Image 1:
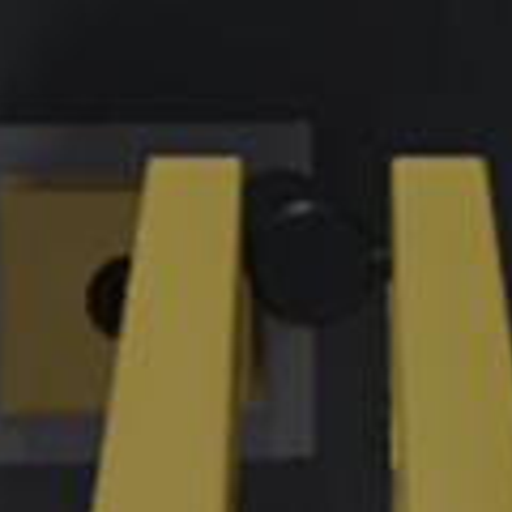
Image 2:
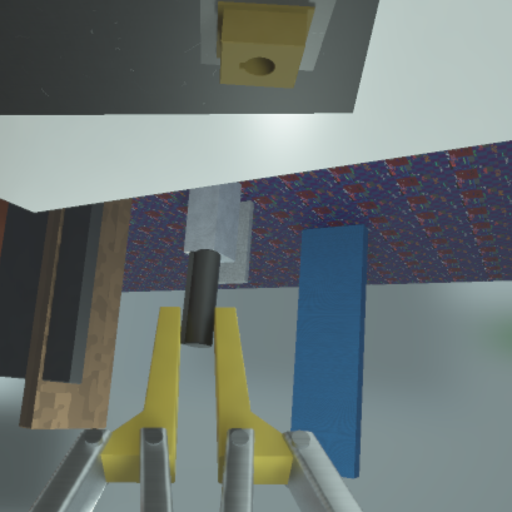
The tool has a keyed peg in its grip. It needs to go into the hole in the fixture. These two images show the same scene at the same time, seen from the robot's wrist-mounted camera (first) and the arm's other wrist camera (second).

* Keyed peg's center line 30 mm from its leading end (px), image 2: (198, 340)

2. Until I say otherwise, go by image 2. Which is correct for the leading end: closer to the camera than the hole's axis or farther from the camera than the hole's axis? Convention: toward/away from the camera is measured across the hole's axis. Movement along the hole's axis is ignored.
Farther
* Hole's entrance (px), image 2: (259, 67)
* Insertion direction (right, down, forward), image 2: [0.09, -0.98, 0.17]
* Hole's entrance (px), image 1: (132, 300)
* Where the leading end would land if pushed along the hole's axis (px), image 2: (222, 82)
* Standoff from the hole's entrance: 63.3 mm

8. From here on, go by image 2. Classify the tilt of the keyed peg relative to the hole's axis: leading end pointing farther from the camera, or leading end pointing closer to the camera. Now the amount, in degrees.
Farther, 4 degrees

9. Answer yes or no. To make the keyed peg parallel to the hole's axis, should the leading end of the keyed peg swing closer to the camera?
Yes
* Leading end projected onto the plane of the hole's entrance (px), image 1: (240, 202)
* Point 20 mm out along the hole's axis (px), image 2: (255, 121)
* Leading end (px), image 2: (207, 253)
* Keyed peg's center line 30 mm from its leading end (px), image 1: (310, 263)
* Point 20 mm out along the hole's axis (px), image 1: (133, 313)
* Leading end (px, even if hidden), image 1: (278, 221)
